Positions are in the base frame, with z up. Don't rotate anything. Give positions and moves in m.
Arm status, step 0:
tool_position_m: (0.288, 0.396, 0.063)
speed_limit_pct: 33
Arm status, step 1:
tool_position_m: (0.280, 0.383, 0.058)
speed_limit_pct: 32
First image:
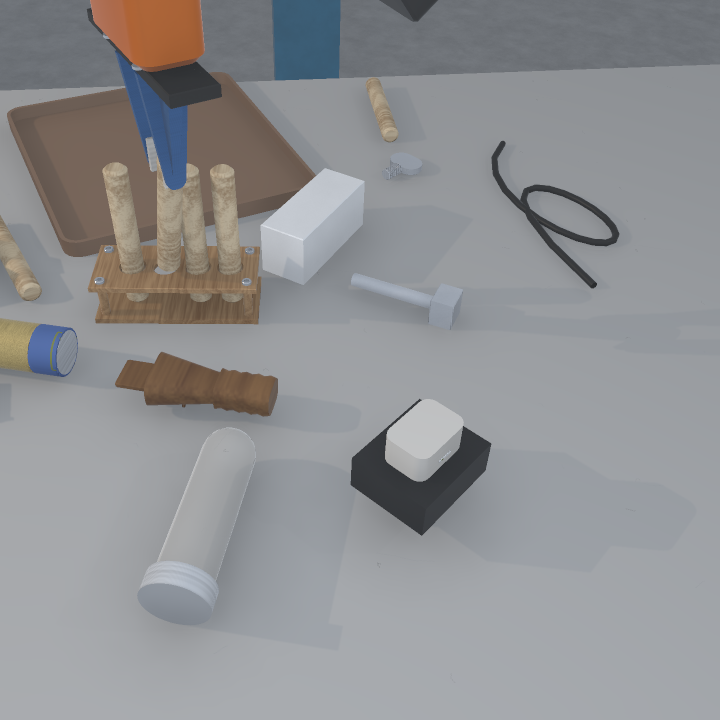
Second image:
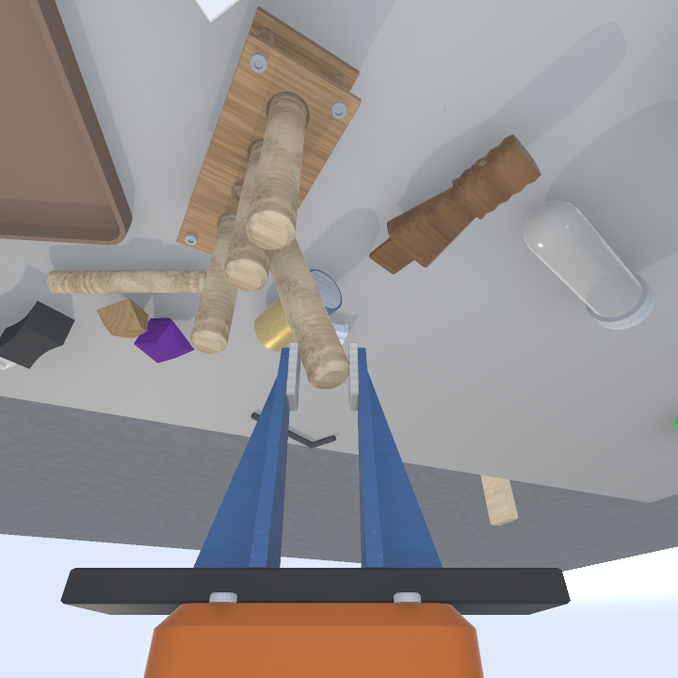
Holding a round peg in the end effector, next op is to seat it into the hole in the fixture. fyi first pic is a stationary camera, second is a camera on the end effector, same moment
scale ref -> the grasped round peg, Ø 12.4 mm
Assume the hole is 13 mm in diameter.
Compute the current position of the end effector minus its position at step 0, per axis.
(-0.008, -0.013, -0.005)

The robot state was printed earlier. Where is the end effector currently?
(0.280, 0.383, 0.058)

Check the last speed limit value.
32%

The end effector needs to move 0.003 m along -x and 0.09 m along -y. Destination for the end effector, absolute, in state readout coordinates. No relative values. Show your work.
Now at (0.280, 0.383, 0.058)
Move by (-0.003, -0.090, 0.000)
x: 0.280 - 0.003 = 0.277
y: 0.383 - 0.090 = 0.293
z: 0.058 + 0.000 = 0.058
=> (0.277, 0.293, 0.058)
